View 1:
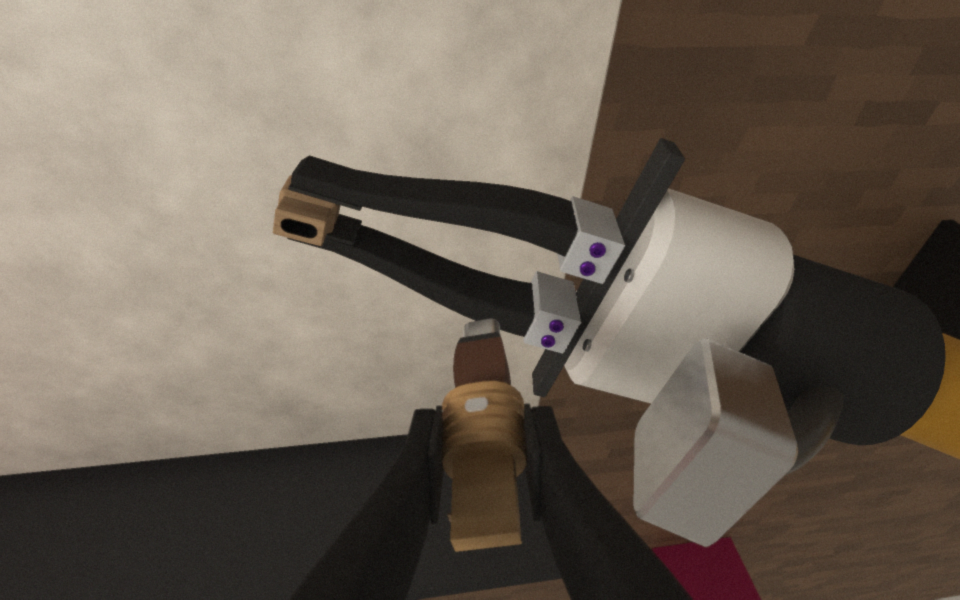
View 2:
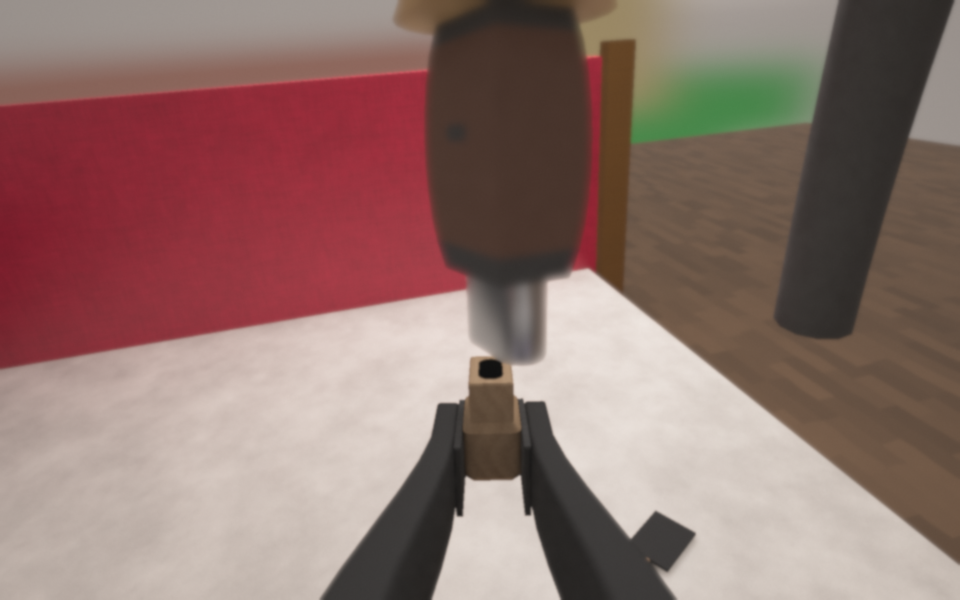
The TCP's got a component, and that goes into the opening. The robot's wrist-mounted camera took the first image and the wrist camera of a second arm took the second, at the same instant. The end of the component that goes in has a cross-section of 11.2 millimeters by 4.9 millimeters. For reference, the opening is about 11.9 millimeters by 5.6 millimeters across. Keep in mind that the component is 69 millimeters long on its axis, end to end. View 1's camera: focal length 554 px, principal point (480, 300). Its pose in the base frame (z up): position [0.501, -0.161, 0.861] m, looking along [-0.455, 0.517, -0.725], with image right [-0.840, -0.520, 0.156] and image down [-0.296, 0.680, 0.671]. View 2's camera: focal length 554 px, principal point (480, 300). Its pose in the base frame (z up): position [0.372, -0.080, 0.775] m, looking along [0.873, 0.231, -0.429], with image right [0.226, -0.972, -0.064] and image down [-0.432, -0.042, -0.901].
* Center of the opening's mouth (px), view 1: (299, 228)
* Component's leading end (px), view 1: (481, 326)
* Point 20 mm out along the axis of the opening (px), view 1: (282, 263)
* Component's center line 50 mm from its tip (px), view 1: (484, 465)
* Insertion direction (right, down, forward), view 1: [-0.02, -0.61, 0.79]
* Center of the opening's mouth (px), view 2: (490, 368)
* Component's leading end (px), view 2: (505, 347)
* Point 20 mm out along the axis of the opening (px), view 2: (488, 283)
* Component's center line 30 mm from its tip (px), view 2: (501, 40)
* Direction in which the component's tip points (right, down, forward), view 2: [0.03, 0.96, 0.28]
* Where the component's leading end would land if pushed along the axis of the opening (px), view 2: (508, 571)
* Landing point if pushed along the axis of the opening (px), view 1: (479, 271)
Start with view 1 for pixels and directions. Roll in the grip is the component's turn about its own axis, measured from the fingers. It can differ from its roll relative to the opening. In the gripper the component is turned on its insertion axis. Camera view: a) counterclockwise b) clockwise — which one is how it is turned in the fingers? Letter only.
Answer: a
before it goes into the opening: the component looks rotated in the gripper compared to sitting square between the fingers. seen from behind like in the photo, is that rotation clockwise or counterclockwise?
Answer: counterclockwise
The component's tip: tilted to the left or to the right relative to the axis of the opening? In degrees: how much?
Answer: 0°
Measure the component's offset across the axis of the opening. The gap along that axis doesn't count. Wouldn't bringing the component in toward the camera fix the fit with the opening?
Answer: Yes
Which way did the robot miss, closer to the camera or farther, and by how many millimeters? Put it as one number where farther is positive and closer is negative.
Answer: +2.2 mm
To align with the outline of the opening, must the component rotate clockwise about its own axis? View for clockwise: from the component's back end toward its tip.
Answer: Yes
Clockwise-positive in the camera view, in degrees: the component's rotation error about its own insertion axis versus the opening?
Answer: -30°
